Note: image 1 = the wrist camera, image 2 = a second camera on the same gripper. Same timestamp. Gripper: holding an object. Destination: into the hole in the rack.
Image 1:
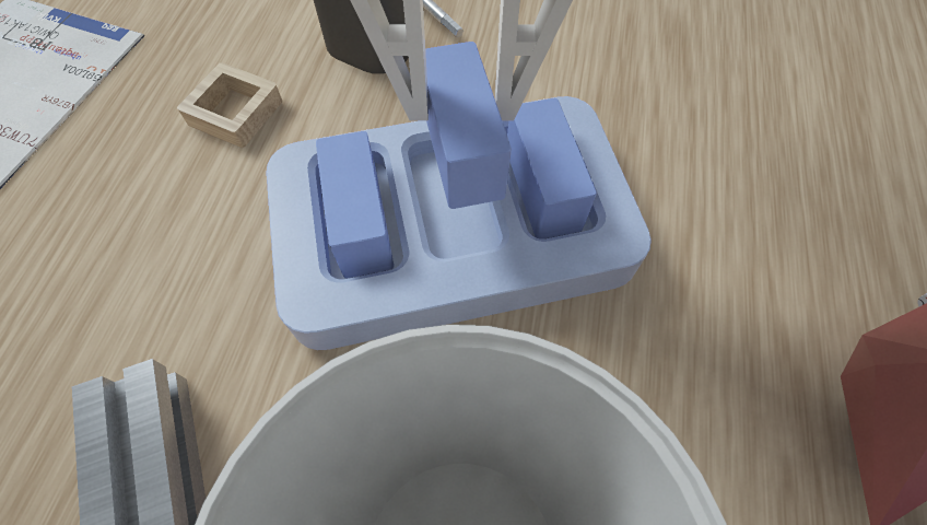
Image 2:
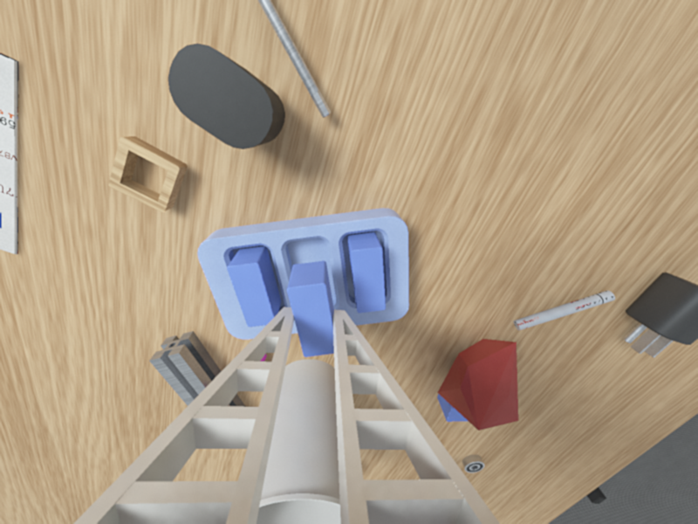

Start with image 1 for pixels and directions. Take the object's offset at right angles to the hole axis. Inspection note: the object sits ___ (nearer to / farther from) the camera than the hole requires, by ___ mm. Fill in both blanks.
Farther from, 0.7 mm
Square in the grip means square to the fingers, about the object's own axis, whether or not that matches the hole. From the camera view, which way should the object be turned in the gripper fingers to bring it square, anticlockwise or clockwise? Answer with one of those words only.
clockwise
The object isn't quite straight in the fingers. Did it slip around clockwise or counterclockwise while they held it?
It slipped around counterclockwise, 13 degrees.
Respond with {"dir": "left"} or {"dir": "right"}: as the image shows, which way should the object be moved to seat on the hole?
{"dir": "left"}
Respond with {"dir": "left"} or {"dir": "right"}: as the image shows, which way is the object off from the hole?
{"dir": "right"}
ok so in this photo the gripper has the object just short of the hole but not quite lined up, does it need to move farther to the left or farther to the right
farther to the left
